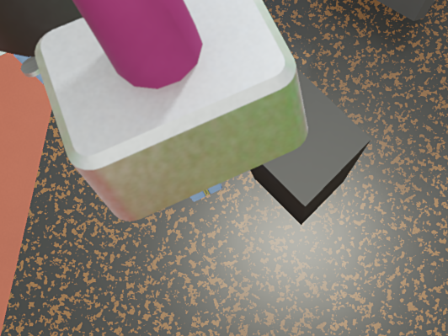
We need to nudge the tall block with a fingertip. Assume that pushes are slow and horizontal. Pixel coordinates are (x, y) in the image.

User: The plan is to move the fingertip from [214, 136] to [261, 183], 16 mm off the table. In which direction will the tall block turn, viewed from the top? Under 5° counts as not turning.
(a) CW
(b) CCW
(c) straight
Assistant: b
